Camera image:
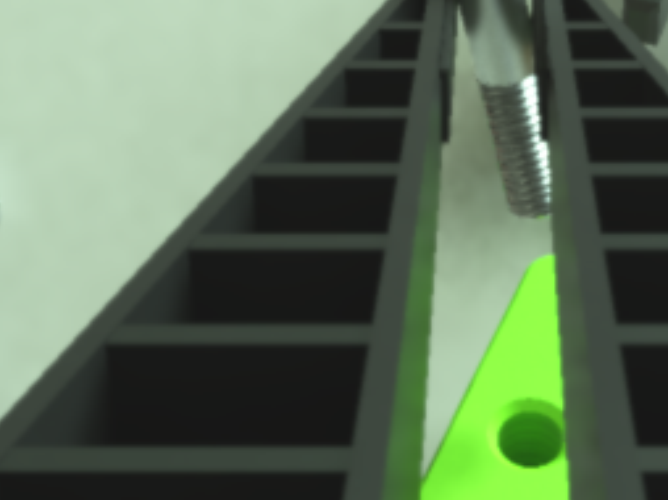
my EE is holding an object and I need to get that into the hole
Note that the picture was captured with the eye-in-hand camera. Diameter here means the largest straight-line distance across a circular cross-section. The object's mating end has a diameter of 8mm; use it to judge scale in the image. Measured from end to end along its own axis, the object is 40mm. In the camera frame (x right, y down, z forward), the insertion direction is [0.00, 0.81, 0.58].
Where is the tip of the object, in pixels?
(538, 200)
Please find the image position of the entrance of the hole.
(530, 433)
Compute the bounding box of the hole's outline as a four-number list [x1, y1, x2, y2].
[496, 405, 563, 462]
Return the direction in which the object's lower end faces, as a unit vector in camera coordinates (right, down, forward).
[0.20, 0.86, 0.47]
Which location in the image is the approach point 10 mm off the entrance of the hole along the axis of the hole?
(531, 385)
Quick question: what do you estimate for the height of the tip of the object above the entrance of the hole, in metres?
0.0347 m
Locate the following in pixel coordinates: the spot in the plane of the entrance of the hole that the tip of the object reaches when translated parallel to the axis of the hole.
(533, 381)
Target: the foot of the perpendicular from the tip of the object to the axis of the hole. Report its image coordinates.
(534, 251)
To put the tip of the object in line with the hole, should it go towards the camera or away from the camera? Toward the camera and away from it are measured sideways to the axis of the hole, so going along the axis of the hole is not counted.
towards
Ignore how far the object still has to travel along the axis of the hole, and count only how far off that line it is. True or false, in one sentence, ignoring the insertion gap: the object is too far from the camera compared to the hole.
True, it is too far from the camera.
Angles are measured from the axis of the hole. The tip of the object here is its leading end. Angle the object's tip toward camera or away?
away
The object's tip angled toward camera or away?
toward
